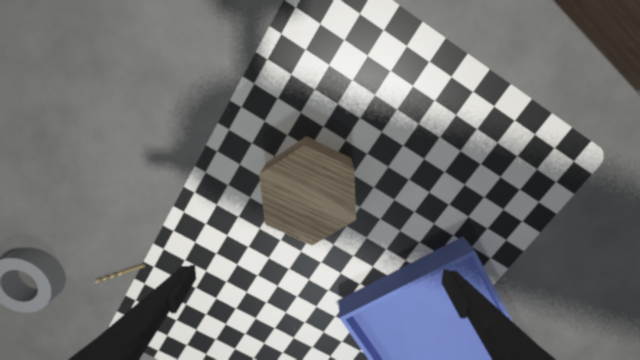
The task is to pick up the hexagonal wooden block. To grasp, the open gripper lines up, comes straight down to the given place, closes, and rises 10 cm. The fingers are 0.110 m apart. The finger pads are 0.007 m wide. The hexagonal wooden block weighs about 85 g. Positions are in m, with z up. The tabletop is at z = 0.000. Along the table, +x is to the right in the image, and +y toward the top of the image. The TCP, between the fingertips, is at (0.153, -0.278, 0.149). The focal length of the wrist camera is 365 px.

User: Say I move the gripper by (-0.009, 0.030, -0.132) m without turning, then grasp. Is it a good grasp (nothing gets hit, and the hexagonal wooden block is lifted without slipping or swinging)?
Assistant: No

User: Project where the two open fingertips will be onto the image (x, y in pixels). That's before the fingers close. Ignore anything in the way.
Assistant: (237, 144) and (380, 147)

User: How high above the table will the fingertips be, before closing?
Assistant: 0.017 m

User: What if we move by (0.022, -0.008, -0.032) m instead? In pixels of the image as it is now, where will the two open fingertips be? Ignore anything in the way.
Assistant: (258, 251) and (462, 255)

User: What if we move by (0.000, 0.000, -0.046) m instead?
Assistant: (222, 228) and (416, 231)
